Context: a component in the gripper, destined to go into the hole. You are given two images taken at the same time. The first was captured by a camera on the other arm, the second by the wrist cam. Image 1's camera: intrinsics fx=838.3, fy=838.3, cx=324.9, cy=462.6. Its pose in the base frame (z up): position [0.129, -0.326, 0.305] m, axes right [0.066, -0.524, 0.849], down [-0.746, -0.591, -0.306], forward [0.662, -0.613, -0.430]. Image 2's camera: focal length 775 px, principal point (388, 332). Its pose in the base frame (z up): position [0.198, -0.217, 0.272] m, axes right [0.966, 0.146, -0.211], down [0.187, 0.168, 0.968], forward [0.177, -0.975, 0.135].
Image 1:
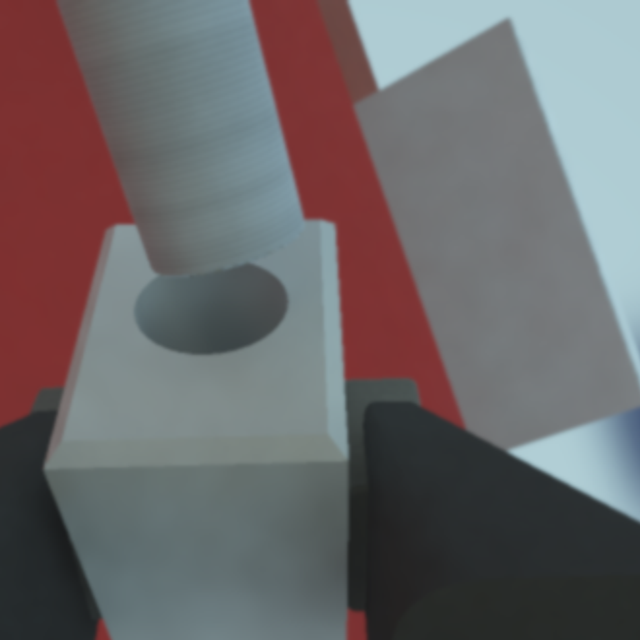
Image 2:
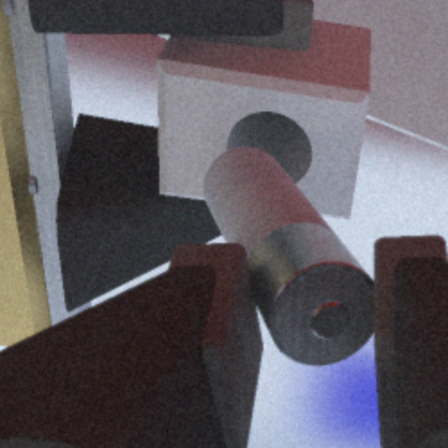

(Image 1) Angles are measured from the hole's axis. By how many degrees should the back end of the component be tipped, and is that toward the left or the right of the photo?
10°, toward the right.
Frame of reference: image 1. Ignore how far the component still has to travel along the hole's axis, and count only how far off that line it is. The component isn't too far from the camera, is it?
No, it isn't.
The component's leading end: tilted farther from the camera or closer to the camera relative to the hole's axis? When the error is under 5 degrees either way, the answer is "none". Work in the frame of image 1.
Closer
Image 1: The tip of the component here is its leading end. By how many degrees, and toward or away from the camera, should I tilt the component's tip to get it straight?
20 degrees, away from the camera.
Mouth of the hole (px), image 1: (211, 304)
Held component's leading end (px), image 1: (229, 248)
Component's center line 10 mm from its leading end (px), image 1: (194, 133)
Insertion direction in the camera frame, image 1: [0.01, 0.66, 0.75]
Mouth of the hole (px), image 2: (269, 152)
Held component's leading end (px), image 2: (244, 186)
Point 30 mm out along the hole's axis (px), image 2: (249, 244)
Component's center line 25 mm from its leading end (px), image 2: (278, 240)
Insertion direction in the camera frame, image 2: [-0.02, -0.64, 0.77]
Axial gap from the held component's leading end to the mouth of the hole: 8.6 mm
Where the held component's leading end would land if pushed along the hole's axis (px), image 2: (250, 163)
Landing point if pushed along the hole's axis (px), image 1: (237, 324)
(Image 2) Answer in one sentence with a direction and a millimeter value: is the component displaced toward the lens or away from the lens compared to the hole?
It is displaced 3.2 mm away from the lens.
